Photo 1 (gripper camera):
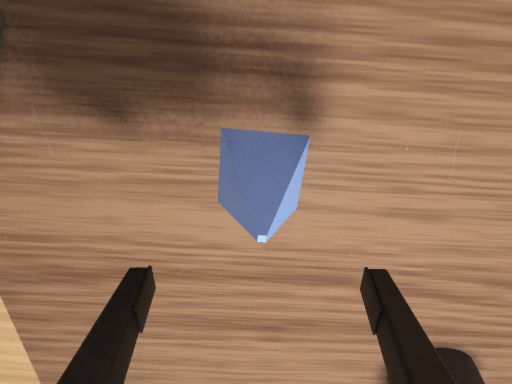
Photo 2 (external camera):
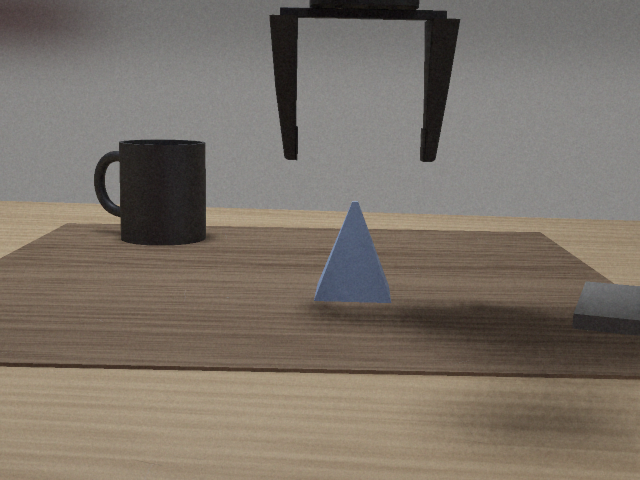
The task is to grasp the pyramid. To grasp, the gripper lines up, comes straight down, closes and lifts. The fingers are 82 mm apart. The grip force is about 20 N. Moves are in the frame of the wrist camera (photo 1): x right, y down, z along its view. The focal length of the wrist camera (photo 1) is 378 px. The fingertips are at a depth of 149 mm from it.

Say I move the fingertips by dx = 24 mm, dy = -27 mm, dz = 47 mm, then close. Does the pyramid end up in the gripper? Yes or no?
Yes

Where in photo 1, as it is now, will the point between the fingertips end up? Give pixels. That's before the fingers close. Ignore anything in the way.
(303, 204)

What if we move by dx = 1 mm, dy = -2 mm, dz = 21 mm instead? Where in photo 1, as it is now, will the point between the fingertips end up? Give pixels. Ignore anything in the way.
(259, 262)

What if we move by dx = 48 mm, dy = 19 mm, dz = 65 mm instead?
(342, 285)

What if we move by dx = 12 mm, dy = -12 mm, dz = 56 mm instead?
(278, 231)

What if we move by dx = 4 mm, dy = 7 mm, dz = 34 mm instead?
(265, 275)

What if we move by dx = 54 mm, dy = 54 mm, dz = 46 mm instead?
(362, 362)

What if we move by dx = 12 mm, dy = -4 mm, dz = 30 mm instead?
(283, 253)
